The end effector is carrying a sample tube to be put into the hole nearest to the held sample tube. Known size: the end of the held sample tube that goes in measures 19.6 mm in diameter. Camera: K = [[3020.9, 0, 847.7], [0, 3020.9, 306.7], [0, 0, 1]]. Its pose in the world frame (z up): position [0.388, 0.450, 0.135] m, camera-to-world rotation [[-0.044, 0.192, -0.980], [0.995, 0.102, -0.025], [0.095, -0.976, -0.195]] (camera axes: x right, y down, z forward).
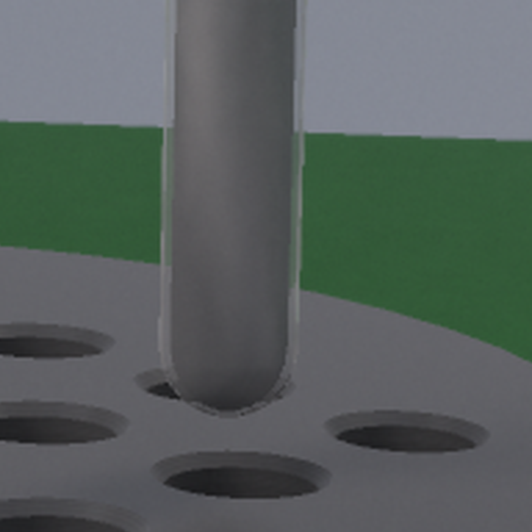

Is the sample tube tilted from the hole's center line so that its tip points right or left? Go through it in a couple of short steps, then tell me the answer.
Tip at (227, 413)
50 mm back along its center line: (234, 73)
If it were straight, that would be at (246, 73)
The difference has a component of 11.9 px left
At about 7.18 px/mm, that's 11.9 / 7.18 = 1.7 mm
Its top leans asin(1.7 / 50) = 2° that way, so its tip points right
=> Right

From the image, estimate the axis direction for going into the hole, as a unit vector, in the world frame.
[0.00, 0.00, -1.00]

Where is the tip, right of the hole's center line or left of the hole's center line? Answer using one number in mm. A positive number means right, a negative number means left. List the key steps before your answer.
Tip at (227, 413), hole at (242, 474)
Gap along the axis ≈ 8.4 mm
Pushed straight in, it lands at (224, 469)
Its miss has a component of 18.0 px left
Scale that way ≈ 6.99 px/mm
Offset = 18.0 / 6.99 = 2.6 mm
=> -2.6

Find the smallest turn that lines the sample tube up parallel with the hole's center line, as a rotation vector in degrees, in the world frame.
[-2, -1, 0]

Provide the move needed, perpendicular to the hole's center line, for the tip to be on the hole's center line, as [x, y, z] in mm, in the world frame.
[1.5, 3.0, 0.0]

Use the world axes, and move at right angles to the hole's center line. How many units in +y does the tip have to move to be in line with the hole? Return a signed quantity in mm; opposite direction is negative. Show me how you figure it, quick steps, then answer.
Move right ≈ 2.6 mm, along [-0.23, 0.97, 0.00]
Move away from the camera ≈ -2.1 mm, along [-0.97, -0.23, 0.00]
y: 2.6 × 0.97 + -2.1 × -0.23 = 3.0 mm
=> +3.0

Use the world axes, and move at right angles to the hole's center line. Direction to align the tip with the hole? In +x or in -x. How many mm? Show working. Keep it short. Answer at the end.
Move right ≈ 2.6 mm, along [-0.23, 0.97, 0.00]
Move away from the camera ≈ -2.1 mm, along [-0.97, -0.23, 0.00]
x: 2.6 × -0.23 + -2.1 × -0.97 = 1.4 mm
=> 1.4 mm +x

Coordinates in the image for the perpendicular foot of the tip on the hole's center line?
(245, 418)
